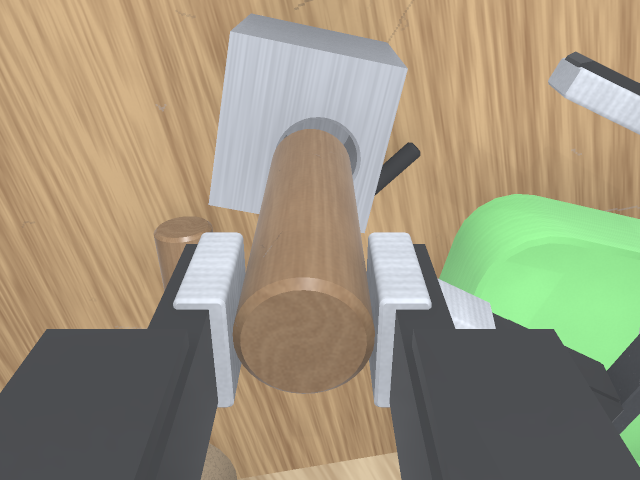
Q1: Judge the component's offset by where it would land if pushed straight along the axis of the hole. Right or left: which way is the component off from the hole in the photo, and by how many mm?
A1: Left, 2 mm

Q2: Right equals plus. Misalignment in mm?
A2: -2 mm

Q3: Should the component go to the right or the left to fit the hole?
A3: It should go to the right.
